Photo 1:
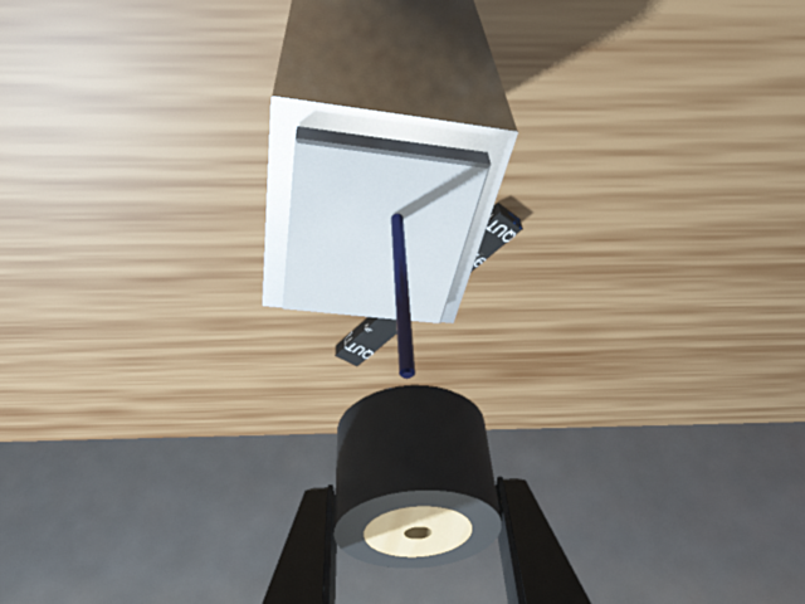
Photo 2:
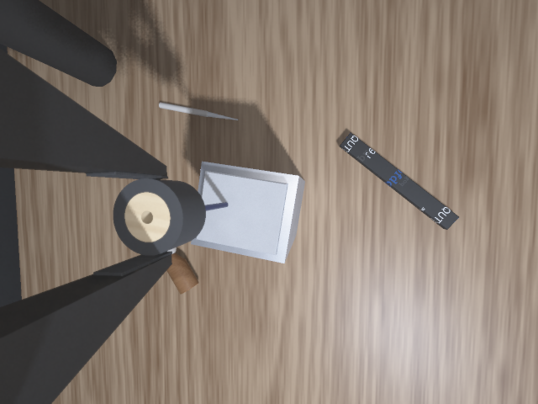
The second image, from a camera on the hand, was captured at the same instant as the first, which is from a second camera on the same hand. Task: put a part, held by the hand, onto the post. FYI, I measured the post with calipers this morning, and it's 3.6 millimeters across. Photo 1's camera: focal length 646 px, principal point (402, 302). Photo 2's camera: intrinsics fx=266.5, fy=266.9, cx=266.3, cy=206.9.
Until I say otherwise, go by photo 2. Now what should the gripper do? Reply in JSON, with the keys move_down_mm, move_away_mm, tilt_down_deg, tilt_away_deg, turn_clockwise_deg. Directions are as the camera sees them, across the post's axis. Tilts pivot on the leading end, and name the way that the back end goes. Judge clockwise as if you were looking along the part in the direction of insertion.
{"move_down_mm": 0.0, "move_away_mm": -0.1, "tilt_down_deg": 0, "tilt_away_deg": 0, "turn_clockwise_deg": 0}
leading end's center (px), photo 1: (410, 427)
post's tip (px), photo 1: (407, 375)
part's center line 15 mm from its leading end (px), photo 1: (415, 497)
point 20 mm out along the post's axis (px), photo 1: (412, 457)
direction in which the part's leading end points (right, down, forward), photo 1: [-0.05, -0.70, 0.71]
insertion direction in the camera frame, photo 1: [-0.05, -0.70, 0.71]
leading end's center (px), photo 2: (176, 212)
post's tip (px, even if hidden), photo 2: (190, 210)
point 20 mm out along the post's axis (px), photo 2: (168, 213)
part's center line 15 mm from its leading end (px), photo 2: (157, 215)
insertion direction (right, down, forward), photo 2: [0.18, -0.06, 0.98]
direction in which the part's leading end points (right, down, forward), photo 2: [0.18, -0.06, 0.98]
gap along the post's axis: 13 mm
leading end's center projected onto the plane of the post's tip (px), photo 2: (190, 210)
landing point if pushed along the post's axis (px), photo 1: (407, 375)
